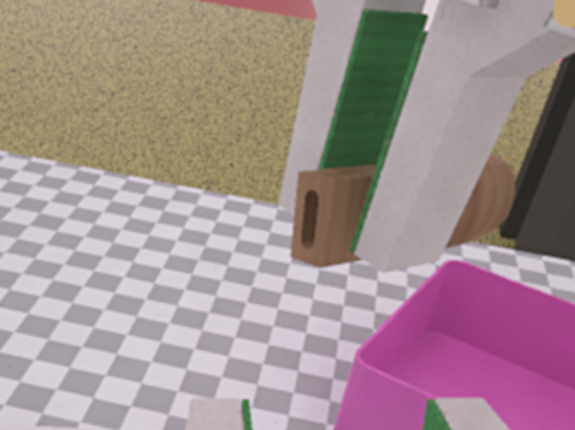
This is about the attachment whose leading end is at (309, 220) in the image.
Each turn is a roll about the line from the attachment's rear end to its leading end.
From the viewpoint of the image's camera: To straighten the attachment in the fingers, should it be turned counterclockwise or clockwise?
clockwise

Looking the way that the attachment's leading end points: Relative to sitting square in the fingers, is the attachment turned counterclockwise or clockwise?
clockwise

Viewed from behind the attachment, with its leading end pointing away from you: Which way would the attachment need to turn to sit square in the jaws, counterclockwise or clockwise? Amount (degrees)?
counterclockwise, 14°
